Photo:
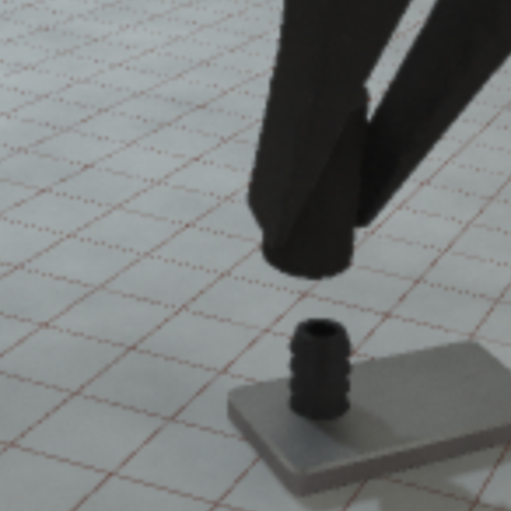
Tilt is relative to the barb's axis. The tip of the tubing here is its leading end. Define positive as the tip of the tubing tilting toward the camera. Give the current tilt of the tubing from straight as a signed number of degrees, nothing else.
-8

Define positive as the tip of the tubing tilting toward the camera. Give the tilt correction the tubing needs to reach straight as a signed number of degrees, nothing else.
8

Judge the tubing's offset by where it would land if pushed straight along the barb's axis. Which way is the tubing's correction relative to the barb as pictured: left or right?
Right

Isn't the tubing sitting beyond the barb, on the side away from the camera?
Yes
